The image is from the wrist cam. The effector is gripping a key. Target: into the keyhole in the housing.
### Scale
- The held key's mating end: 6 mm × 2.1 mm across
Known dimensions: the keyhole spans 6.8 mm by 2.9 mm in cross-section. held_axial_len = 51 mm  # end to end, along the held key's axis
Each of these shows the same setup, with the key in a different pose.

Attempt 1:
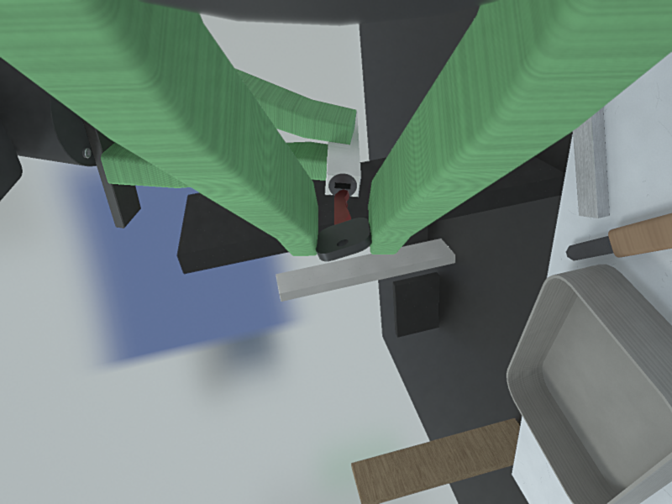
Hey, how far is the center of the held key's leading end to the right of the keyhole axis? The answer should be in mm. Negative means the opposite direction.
-0.2
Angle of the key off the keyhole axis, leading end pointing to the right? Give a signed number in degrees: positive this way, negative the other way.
-1
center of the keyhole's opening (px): (342, 185)
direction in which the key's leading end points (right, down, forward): [0.00, -0.50, 0.87]

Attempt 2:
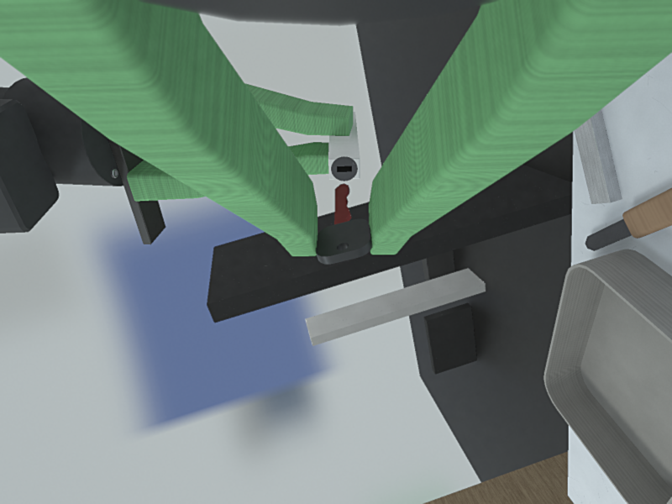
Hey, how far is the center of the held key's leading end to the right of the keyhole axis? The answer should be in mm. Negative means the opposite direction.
-0.9
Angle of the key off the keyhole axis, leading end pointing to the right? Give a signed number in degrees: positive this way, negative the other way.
0
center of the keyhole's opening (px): (344, 169)
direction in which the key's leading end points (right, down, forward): [0.00, -0.57, 0.82]

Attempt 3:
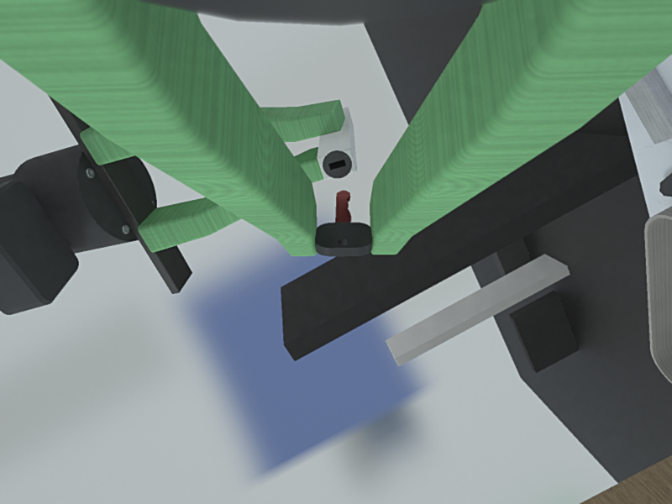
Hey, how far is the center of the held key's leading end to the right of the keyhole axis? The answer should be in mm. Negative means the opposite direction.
2.6
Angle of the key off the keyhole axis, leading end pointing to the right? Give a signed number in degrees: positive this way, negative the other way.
0
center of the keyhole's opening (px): (337, 164)
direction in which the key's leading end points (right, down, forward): [0.02, -0.49, 0.87]

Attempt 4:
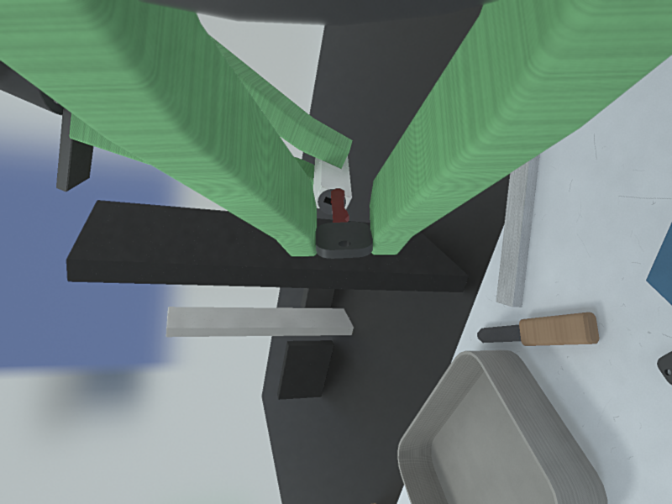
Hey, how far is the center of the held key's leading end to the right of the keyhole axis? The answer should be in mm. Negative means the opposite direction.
2.7
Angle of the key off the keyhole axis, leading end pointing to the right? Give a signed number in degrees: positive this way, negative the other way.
-2
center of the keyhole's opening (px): (331, 202)
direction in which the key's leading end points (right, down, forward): [-0.04, -0.52, 0.86]

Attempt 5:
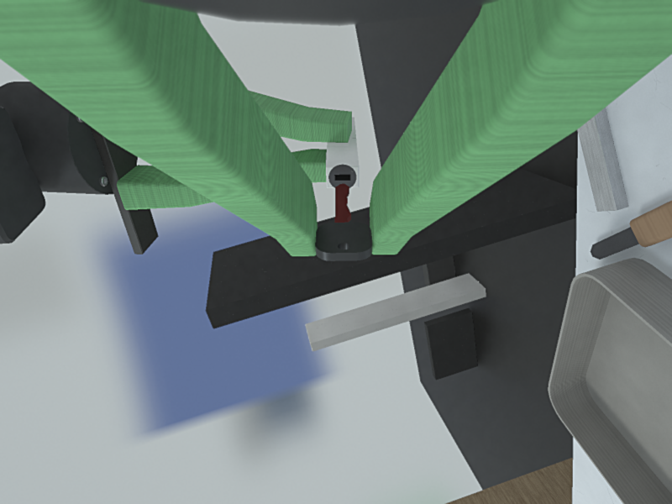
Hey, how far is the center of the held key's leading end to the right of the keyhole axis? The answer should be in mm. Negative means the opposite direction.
0.0
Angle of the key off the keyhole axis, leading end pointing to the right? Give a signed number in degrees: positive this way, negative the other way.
0
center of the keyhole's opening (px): (342, 177)
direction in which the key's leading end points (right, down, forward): [0.00, -0.57, 0.82]
